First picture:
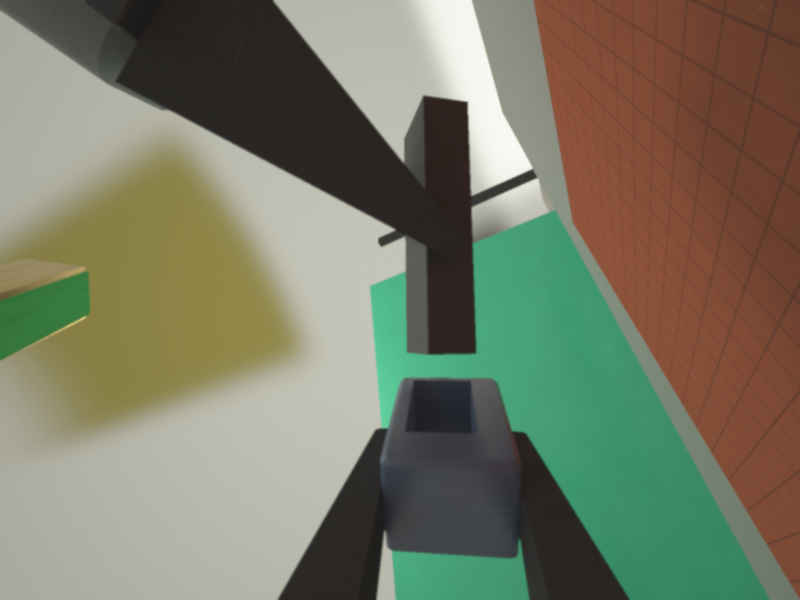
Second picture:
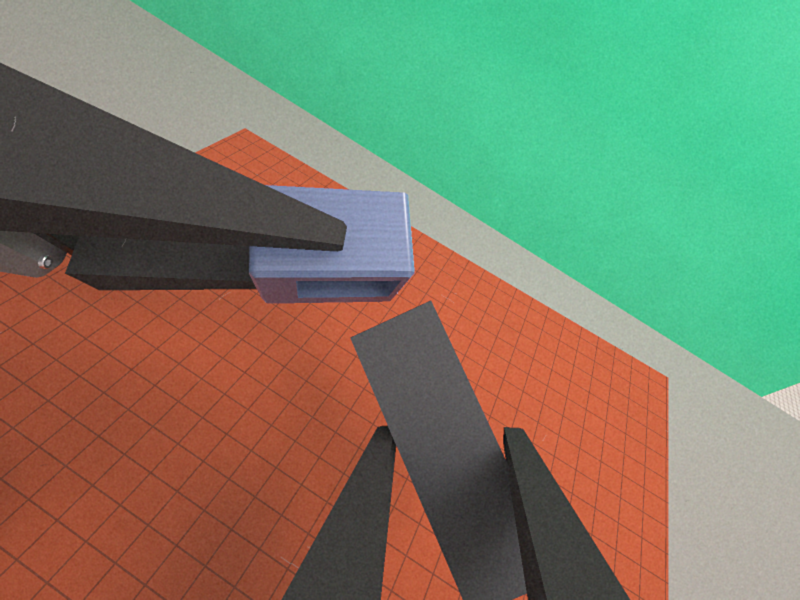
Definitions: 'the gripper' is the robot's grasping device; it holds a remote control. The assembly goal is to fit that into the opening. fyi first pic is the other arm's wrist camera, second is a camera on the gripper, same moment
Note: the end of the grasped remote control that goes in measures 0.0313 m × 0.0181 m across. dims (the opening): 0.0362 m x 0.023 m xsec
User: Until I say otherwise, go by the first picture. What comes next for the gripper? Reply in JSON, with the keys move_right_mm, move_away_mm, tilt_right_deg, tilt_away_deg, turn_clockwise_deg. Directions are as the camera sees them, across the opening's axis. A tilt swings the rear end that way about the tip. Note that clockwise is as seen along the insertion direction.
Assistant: {"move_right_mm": 0.7, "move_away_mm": -16.5, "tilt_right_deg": 0, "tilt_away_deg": -21, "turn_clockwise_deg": 20}
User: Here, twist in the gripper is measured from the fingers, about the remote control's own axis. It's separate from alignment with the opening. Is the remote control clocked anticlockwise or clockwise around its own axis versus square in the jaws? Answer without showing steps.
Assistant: Clockwise
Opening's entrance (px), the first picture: [441, 403]
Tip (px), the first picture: [438, 353]
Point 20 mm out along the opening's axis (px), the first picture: [440, 351]
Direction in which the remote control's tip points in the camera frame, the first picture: [0.01, 0.99, -0.11]
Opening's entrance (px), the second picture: [347, 289]
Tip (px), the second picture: [393, 320]
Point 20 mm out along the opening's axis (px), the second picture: [349, 343]
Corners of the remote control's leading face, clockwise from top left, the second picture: [349, 337], [431, 300], [431, 304], [360, 337]
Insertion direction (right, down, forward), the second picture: [-0.07, -0.97, 0.23]
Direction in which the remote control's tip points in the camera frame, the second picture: [-0.41, -0.90, 0.14]
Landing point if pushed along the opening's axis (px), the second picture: [391, 288]
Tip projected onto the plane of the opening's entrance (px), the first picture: [439, 382]
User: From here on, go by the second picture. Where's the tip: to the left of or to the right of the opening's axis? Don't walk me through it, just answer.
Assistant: Right
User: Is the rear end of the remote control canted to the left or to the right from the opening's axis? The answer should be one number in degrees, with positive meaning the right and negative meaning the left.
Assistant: 20.5
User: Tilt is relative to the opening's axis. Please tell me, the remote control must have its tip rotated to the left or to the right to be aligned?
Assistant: To the right.
